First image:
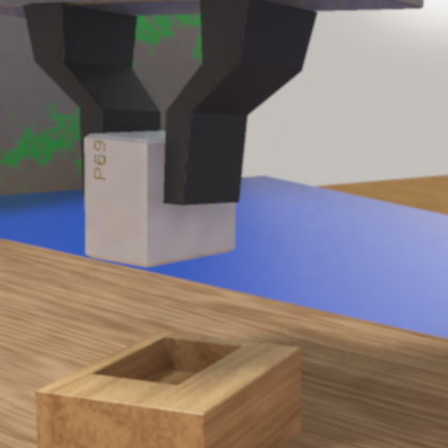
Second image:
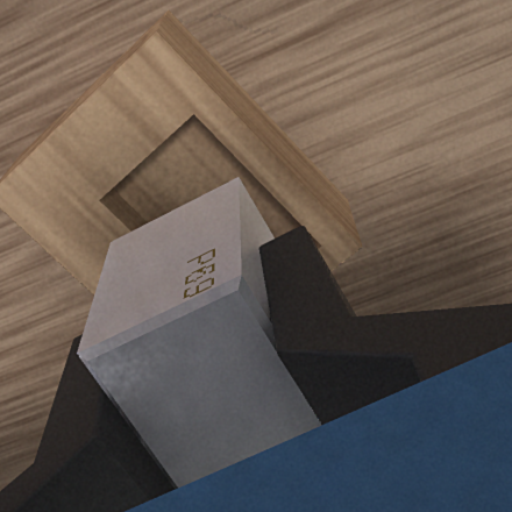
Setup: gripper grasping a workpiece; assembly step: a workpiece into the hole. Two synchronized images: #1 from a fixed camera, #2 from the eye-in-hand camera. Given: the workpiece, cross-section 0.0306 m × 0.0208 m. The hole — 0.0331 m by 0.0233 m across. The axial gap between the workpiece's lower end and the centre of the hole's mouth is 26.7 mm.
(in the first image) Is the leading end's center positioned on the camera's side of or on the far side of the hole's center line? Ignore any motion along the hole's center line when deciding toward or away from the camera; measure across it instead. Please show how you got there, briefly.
The first image: leading end at [162, 254], hole at [170, 359]
The second image: leading end at [226, 291], hole at [210, 223]
Let g be the gap along the axis, d the offset away from the first image's camera, and s the offset to the right in the first image
s ≈ -1.5 mm
In the first image it looks 26.3 mm out along the axis: 0.95 g + 0.3 d = 26.3
In the second image it looks 3.2 mm across the axis (right is positive): 0.98 d - 0.18 s = 3.2
Solving: g = 26.7 mm, d = 3.0 mm
Final answer: far side
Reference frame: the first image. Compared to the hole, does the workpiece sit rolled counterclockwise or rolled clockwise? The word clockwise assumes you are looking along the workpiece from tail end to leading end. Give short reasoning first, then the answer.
Across its leading end, its midline runs from [118, 262] to [202, 247]
Matched to the hole, that would run from [130, 263] to [191, 245]
So it's rolled about 14° clockwise
Final answer: clockwise
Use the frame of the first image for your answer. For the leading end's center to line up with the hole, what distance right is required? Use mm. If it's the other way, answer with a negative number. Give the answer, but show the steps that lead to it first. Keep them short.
Leading end at [162, 254], hole at [170, 359]
Gap along the axis ≈ 26.7 mm
Pushed straight in, it lands at [164, 356]
Its miss has a component of 6.0 px left
Scale that way ≈ 4.06 px/mm
Offset = 6.0 / 4.06 = 1.5 mm
Final answer: +1.5
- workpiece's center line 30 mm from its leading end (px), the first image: [162, 135]
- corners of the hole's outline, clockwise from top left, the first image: [91, 373], [164, 337], [242, 346], [177, 385]
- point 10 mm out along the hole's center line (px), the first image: [169, 321]
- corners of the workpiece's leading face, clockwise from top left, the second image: [120, 241], [235, 183], [327, 338], [217, 387]
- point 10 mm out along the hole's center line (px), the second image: [208, 246]
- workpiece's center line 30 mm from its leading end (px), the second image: [225, 421]
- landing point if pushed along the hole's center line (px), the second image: [229, 220]
